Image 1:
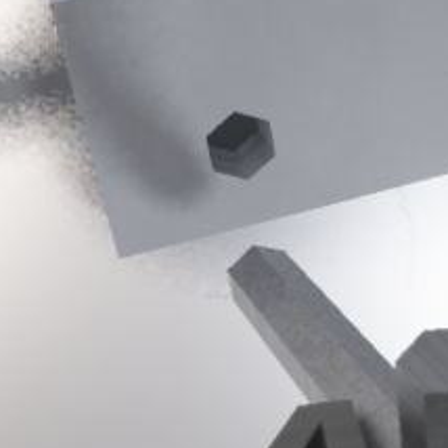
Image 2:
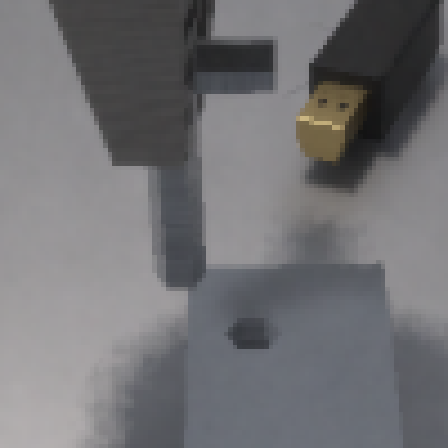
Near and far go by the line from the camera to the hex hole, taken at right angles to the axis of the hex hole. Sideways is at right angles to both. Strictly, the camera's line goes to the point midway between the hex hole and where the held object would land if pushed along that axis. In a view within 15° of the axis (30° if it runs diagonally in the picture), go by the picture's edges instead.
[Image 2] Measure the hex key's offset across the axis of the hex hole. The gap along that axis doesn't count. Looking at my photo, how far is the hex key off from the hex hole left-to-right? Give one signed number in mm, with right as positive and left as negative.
-9.4 mm
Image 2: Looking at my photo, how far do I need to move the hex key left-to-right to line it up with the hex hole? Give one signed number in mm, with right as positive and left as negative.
+9.4 mm
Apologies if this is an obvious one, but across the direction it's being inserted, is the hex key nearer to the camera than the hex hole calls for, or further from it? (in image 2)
further
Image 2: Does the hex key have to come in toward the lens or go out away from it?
in
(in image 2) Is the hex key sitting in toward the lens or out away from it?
out
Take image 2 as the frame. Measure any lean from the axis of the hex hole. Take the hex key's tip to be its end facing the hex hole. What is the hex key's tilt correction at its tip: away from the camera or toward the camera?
The tip needs 9° toward the camera.
